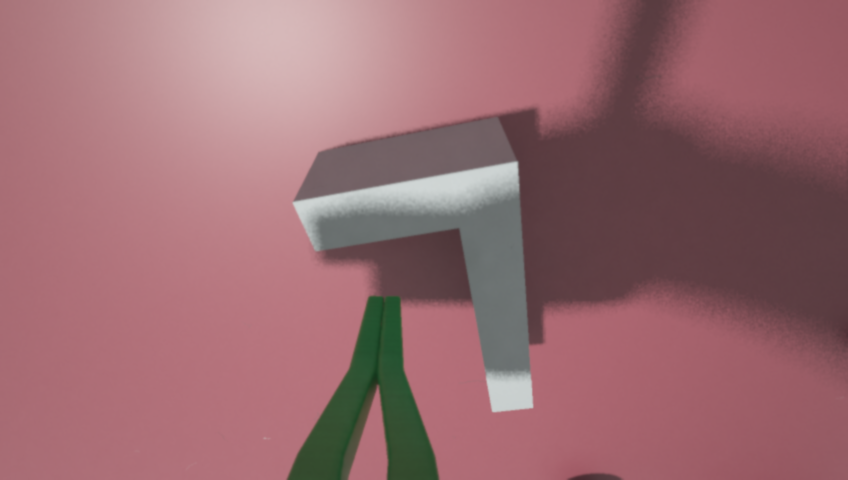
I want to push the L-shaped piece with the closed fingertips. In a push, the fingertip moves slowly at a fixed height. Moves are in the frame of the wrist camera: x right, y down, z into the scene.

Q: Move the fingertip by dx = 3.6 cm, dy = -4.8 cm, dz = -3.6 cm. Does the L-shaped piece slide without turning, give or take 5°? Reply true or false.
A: false

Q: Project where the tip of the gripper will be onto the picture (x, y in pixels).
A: [535, 115]

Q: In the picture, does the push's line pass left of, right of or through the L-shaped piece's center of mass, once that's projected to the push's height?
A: Left of it
